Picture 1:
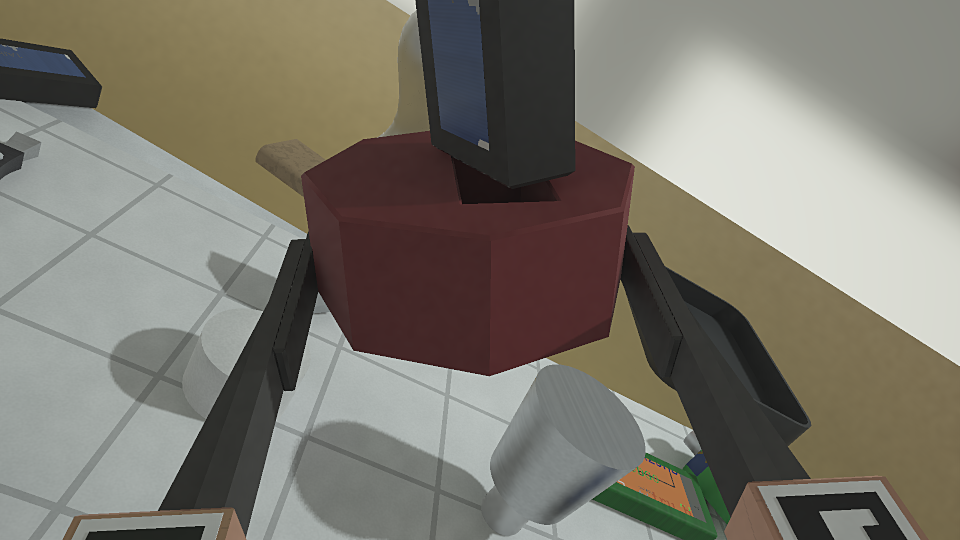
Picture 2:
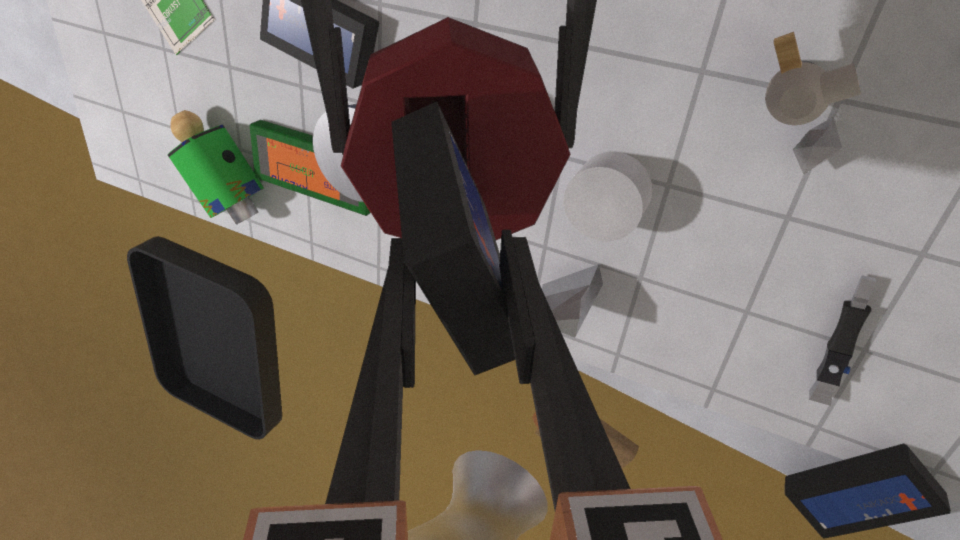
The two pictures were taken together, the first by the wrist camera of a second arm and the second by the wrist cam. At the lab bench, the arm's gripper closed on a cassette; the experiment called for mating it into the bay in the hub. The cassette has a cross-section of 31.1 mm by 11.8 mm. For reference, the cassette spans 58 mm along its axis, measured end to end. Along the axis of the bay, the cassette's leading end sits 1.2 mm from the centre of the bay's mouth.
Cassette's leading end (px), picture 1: (496, 160)
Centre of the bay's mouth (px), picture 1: (497, 166)
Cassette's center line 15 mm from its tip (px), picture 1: (490, 71)
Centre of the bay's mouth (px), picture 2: (439, 162)
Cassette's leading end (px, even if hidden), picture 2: (440, 163)
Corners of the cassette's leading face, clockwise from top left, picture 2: (395, 121), (434, 104), (479, 200), (445, 215)
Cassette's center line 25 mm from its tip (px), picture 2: (451, 216)
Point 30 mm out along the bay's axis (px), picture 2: (442, 224)
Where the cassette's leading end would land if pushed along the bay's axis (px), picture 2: (440, 161)
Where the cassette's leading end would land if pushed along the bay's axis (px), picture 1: (496, 167)
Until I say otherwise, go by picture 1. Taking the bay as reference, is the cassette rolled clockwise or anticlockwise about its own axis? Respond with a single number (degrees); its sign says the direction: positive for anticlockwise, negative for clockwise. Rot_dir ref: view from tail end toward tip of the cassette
21
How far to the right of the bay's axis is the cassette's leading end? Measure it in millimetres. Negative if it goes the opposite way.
-0.1
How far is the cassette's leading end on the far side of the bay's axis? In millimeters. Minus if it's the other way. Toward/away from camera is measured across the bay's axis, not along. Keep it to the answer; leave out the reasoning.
-0.3
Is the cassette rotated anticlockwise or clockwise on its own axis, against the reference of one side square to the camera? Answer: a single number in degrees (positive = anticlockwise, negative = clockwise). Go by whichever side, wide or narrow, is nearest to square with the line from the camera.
27
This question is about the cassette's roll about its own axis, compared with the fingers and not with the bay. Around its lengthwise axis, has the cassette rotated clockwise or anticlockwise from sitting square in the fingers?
Anticlockwise
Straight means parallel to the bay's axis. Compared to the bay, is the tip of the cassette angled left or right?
Right.
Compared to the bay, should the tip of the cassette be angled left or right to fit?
Left.
